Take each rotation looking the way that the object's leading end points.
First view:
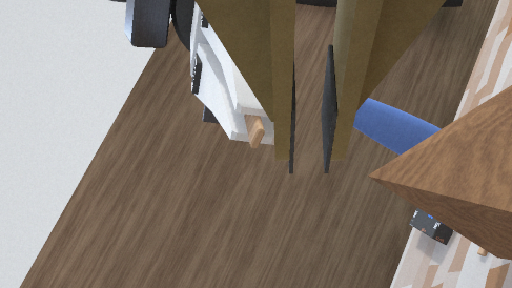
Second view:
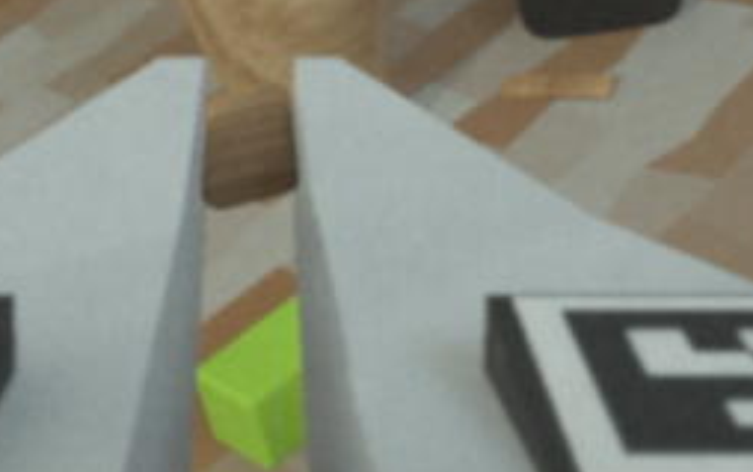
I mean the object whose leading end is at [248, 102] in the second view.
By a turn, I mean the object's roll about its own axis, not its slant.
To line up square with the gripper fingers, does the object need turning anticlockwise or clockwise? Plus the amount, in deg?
14° clockwise
